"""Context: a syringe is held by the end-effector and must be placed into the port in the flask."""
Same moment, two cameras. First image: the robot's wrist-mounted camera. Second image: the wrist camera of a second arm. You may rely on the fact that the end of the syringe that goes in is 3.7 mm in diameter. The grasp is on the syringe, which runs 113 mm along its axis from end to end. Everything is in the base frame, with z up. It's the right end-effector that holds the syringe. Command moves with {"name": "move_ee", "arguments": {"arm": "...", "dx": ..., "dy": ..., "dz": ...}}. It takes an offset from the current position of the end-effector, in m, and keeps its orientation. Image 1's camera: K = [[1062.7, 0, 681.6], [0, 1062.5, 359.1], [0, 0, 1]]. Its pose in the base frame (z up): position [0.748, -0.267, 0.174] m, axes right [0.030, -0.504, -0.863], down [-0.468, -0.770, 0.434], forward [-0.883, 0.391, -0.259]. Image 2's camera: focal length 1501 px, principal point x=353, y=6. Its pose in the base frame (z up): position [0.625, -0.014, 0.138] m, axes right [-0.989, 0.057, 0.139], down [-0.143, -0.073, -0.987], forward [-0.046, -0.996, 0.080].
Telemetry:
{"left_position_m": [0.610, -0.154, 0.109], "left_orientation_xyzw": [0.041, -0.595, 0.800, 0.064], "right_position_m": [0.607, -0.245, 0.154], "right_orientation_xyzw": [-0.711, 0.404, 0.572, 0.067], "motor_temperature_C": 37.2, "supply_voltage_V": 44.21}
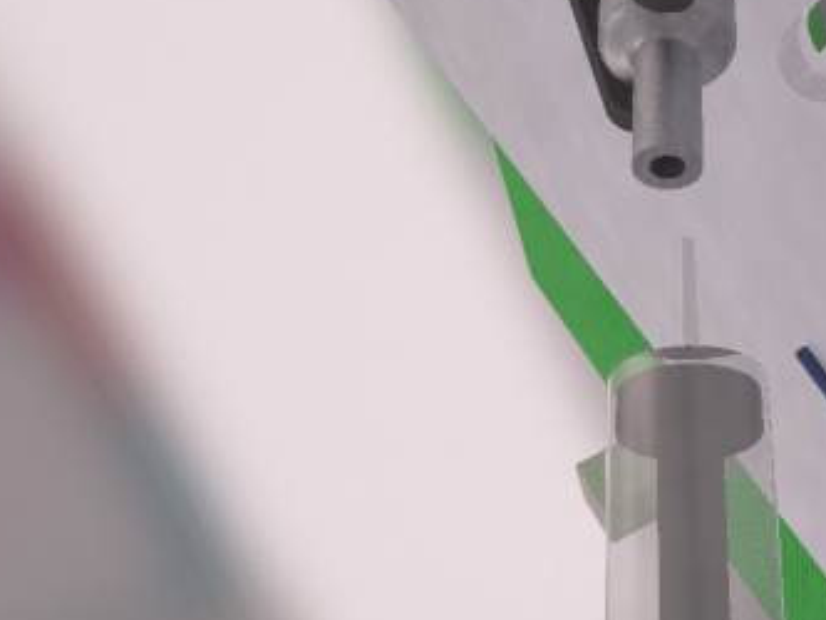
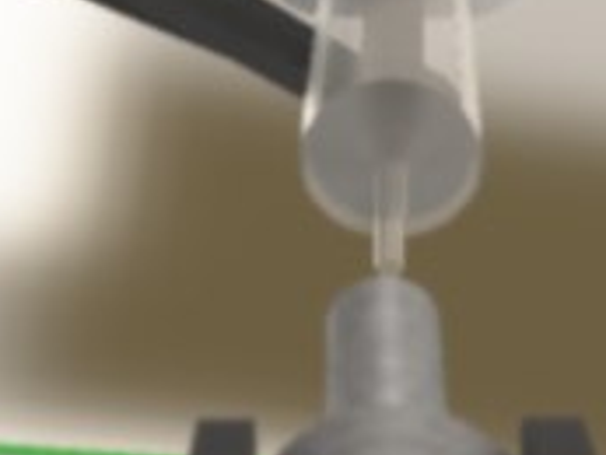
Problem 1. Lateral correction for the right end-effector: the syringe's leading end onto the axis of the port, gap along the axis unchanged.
{"name": "move_ee", "arguments": {"arm": "right", "dx": 0.001, "dy": 0.001, "dz": 0.002}}
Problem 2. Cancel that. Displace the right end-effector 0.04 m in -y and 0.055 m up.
{"name": "move_ee", "arguments": {"arm": "right", "dx": 0.000, "dy": -0.040, "dz": 0.055}}
